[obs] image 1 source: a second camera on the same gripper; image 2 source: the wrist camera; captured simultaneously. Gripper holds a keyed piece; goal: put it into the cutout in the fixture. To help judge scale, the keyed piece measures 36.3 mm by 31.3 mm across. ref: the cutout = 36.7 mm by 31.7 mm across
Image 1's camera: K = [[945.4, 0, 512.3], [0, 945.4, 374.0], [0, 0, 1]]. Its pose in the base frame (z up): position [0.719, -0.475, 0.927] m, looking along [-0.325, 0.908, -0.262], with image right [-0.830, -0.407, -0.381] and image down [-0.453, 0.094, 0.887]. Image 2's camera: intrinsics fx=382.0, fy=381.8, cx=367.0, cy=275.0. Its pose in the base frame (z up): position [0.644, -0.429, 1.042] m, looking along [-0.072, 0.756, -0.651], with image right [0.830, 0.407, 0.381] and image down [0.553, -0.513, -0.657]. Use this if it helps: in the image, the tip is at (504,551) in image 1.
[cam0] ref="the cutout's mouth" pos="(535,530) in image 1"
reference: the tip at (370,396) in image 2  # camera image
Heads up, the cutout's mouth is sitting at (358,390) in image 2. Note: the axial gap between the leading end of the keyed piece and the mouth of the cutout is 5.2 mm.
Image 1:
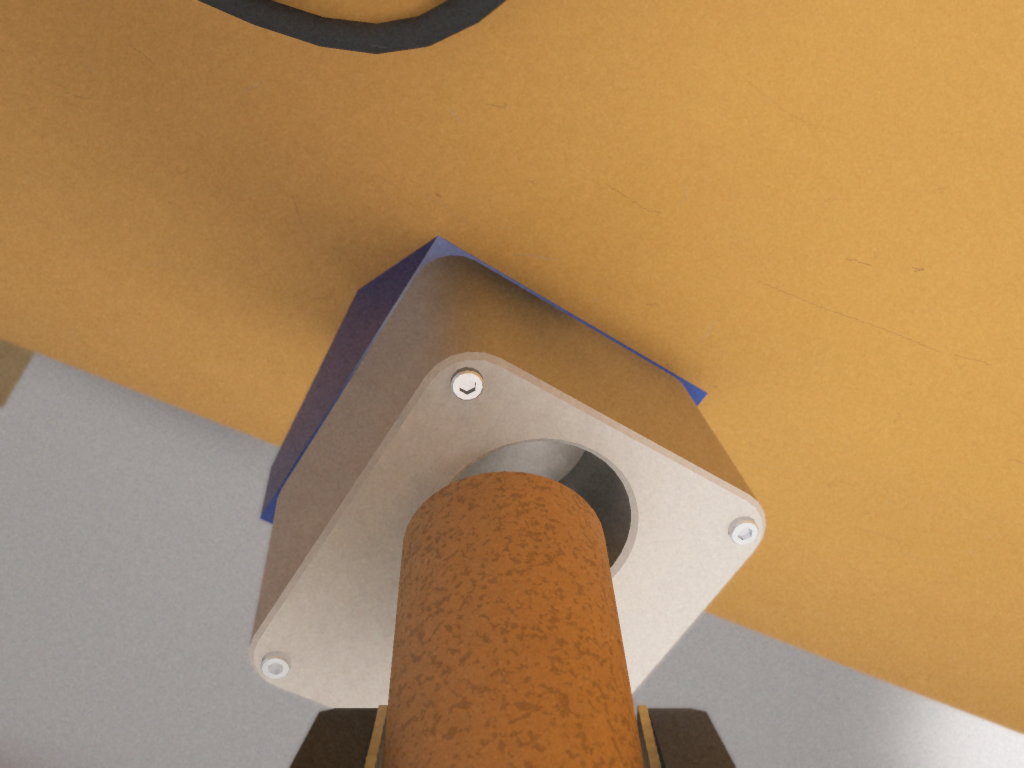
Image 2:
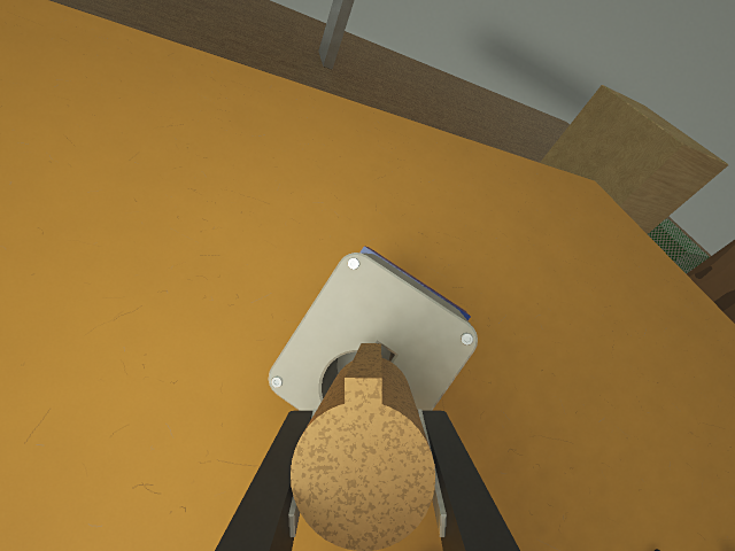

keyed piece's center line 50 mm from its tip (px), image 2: (365,442)
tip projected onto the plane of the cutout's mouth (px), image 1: (500,532)
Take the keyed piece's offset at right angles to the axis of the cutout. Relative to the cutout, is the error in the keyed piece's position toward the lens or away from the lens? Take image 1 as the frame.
Toward the lens
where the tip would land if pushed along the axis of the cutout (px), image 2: (372,391)
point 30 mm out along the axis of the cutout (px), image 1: (567,661)
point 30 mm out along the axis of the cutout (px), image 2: (345,421)
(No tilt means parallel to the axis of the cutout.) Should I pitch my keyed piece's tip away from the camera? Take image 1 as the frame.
Yes.
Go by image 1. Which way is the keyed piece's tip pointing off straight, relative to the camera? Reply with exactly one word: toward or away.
toward
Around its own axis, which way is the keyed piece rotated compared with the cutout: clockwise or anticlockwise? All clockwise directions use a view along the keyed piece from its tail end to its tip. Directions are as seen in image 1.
anticlockwise
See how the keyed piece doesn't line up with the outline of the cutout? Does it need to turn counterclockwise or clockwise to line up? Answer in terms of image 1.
clockwise
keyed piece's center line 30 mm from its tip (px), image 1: (510,713)
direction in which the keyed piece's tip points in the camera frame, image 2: [0.03, 0.07, 1.00]
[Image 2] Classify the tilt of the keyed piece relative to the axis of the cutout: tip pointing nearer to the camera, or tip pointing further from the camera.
further
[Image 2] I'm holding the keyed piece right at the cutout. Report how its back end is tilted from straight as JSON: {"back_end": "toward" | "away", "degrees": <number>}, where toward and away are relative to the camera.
{"back_end": "toward", "degrees": 8}
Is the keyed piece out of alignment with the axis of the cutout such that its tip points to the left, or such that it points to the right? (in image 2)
left
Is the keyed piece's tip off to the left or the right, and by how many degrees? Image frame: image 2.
The left, 2°
